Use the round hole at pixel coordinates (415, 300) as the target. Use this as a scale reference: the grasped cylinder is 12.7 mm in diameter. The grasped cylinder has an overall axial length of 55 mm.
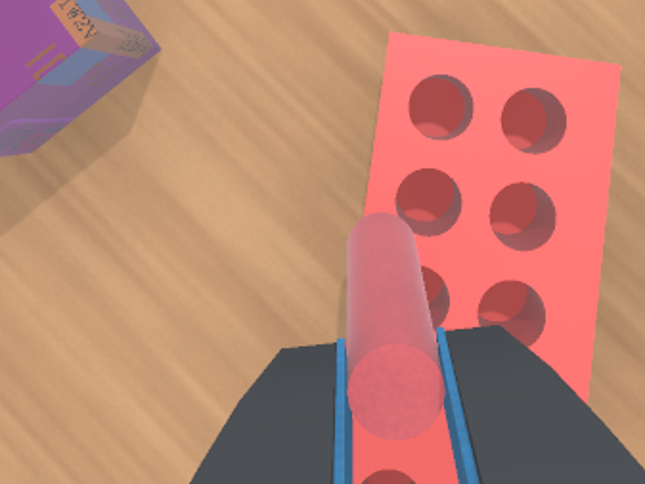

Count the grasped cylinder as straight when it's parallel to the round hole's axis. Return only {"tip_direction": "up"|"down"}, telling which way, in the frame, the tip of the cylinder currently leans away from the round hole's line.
{"tip_direction": "up"}
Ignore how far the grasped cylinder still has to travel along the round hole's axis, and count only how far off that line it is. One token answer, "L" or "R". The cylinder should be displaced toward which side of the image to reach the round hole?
R
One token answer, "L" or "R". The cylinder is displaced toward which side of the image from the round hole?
L
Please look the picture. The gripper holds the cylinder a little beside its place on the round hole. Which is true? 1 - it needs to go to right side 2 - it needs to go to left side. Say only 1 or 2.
1
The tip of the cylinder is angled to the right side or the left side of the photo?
It is angled to the left side.
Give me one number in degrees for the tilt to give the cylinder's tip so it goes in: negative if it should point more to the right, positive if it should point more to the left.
-3°
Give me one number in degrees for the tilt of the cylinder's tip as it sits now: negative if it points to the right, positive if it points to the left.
+3°
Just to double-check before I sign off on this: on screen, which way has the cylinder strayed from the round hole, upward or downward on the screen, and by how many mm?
Upward, 11 mm
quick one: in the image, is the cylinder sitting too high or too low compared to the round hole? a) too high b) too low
a
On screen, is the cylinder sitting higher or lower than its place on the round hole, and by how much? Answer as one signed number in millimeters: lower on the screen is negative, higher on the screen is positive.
+11 mm
